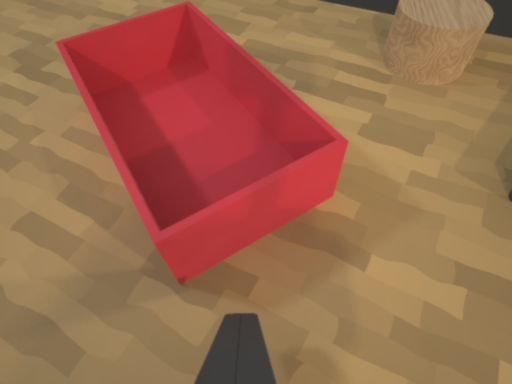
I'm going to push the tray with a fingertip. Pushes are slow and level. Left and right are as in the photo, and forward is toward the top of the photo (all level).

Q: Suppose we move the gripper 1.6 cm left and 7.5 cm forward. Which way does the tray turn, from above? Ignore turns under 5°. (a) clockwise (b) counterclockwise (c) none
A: c

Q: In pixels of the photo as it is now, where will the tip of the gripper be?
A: (216, 176)

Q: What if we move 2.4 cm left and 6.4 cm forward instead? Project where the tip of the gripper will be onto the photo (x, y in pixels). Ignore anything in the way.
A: (198, 192)

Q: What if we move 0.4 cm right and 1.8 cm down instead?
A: (253, 330)
